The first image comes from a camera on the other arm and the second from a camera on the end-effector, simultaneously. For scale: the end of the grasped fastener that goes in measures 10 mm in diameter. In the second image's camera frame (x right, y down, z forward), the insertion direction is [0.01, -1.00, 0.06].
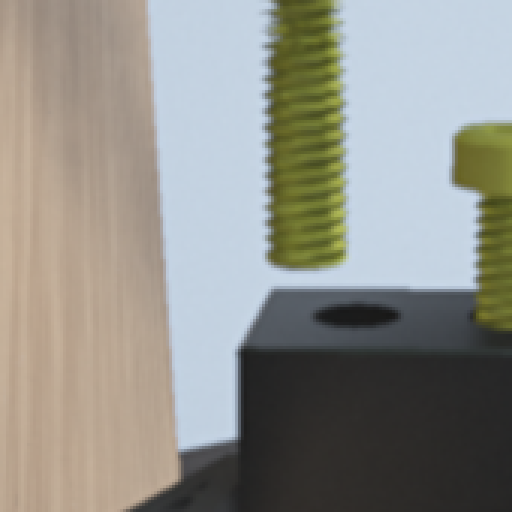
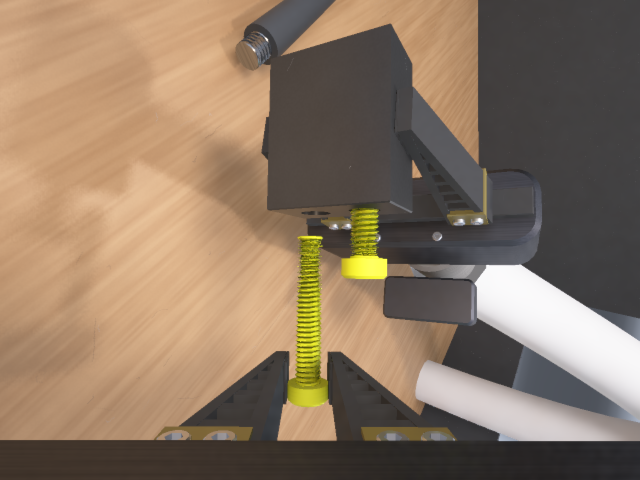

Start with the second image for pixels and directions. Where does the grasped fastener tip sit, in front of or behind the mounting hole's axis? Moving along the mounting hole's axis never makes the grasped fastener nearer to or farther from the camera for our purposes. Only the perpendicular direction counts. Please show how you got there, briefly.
The second image: tip at (310, 236), mounting hole at (315, 213)
The first image: tip at (307, 260), mounting hole at (356, 315)
Let g be the gap along the axis, d the offset away from the second image's camera, and s the offset to the right in the second image
s ≈ -2.0 mm
In the second image it looks 9.0 mm out along the axis: 0.99 g + 0.13 d = 9.0
In the first image it looks -5.7 mm across the axis (right is positive): -0.55 d + 0.83 s = -5.7
Solving: g = 8.1 mm, d = 7.3 mm
Answer: Behind
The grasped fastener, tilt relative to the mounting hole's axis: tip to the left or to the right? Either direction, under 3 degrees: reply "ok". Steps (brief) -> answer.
Tip at (310, 236)
50 mm back along its center line: (308, 368)
If it were straight, that would be at (307, 369)
The difference has a component of 0.2 px to the right
At about 2.65 px/mm, that's 0.2 / 2.65 = 0.1 mm
Its back end leans asin(0.1 / 50) = 0° that way
Answer: ok
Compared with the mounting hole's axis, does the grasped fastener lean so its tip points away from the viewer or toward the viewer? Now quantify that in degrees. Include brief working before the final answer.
If it were straight, the grasped fastener would be seen about 86° from end-on
It's seen about 87° from end-on
Its back end leans 87 - 86 = 1° away from the viewer, so its tip points toward the viewer
Answer: Toward, 1 degree
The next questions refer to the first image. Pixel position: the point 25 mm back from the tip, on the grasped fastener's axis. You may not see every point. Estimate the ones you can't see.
(304, 44)
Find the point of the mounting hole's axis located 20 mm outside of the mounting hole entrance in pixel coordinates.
(356, 153)
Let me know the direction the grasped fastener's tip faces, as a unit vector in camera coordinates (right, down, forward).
[-0.01, 0.99, 0.16]
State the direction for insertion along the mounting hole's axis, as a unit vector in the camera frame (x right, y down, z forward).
[-0.01, 0.99, 0.15]
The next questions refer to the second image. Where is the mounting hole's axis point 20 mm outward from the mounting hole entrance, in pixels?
(314, 267)
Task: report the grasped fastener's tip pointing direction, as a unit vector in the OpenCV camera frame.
[0.01, -1.00, 0.05]
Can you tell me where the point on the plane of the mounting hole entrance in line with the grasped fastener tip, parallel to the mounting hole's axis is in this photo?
(310, 215)
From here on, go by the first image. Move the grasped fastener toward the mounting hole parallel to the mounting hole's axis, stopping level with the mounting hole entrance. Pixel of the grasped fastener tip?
(307, 328)
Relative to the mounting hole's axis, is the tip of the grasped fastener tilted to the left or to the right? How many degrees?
0 degrees
